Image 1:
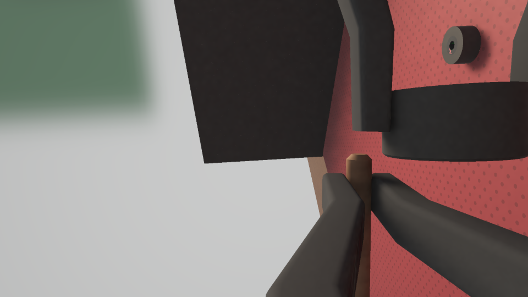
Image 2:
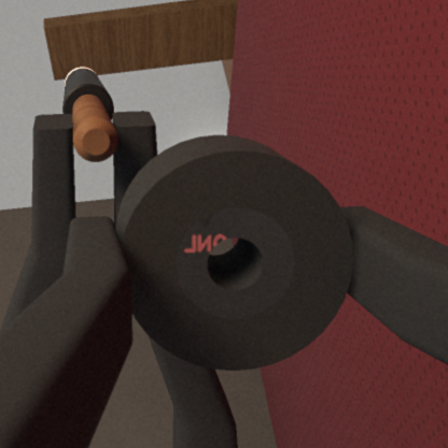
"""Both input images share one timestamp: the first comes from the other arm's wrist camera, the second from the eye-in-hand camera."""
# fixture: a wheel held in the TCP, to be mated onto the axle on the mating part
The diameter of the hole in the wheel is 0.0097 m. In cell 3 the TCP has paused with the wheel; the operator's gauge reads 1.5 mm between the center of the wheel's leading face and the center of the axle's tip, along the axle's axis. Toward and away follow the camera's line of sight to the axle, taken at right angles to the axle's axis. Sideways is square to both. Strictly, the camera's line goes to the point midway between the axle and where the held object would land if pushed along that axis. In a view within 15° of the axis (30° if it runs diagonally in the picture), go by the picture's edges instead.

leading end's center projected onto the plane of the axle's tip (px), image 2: x=213, y=230
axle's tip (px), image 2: x=96, y=141
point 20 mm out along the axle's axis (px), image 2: x=100, y=159
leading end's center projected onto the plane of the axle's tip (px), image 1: x=450, y=159
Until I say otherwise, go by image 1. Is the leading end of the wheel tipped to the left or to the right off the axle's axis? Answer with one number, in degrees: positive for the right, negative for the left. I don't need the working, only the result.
2
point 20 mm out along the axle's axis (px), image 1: x=359, y=99
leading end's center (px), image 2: x=215, y=232
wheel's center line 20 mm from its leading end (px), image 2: x=235, y=264
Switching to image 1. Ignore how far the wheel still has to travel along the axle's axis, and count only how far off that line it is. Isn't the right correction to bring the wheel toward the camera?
No
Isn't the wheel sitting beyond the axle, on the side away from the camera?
No
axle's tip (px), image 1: x=359, y=154
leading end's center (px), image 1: x=450, y=154
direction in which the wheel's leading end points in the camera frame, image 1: [0.04, 1.00, 0.07]
